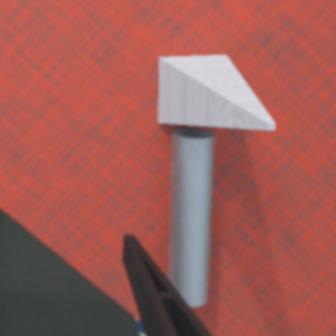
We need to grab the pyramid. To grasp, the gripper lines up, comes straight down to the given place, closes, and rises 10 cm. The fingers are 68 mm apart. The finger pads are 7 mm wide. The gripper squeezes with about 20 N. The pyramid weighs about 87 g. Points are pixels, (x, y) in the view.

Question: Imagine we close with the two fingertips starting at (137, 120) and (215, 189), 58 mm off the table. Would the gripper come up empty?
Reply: Yes.
